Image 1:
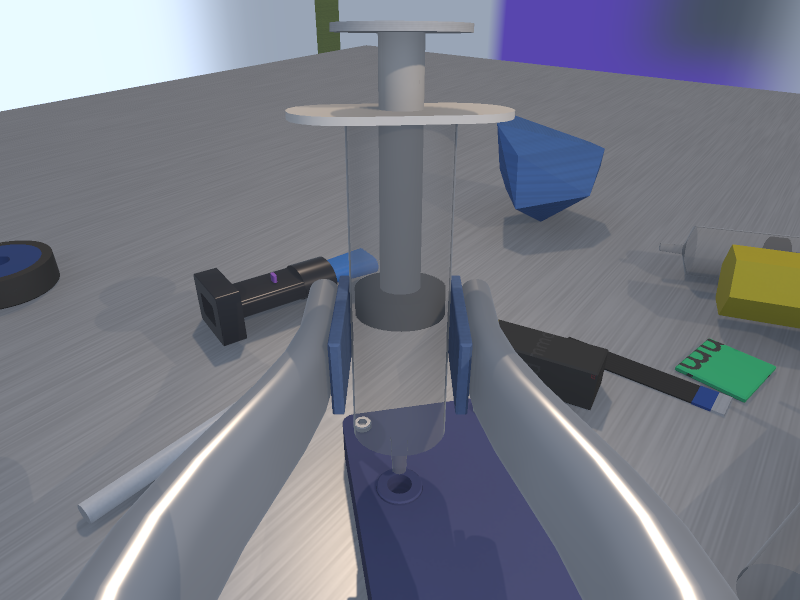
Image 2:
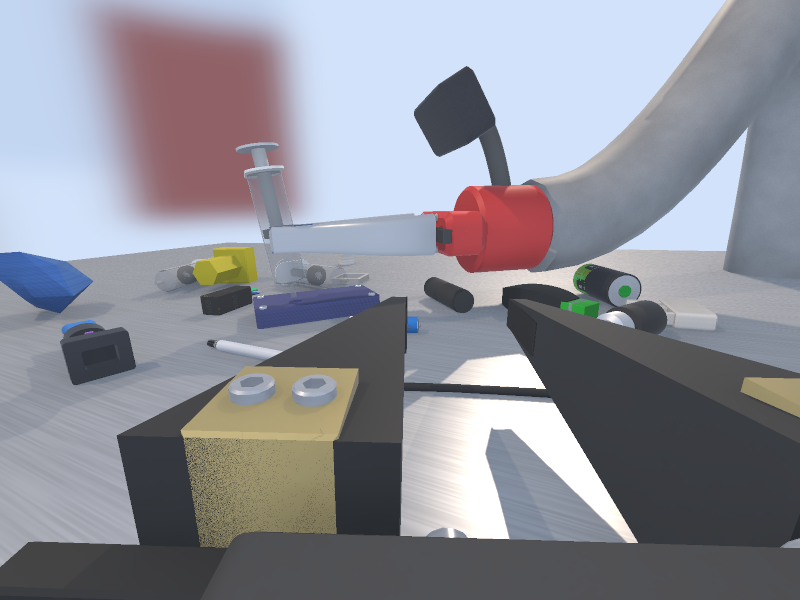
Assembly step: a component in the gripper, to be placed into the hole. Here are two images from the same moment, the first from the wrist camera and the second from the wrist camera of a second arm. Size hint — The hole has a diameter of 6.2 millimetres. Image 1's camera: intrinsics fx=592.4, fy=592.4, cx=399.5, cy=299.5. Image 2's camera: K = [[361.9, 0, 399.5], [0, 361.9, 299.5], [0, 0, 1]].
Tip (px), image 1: (399, 469)
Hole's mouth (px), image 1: (399, 483)
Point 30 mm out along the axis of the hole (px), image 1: (399, 390)
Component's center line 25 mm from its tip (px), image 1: (399, 383)
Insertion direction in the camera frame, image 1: [0.00, 0.86, 0.51]
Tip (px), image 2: (294, 296)
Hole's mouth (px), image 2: (297, 300)
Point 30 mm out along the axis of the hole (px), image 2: (292, 259)
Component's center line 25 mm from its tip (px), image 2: (285, 262)
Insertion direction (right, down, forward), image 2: [0.03, 0.97, 0.25]
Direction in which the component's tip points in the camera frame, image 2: [0.16, 0.95, 0.26]
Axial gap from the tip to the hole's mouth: 3.2 mm
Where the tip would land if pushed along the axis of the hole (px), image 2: (294, 301)
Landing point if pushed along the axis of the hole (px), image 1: (399, 478)
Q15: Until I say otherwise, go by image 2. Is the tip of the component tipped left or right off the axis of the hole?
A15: Right
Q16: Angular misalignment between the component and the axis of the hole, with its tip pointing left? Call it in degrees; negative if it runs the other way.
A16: -7
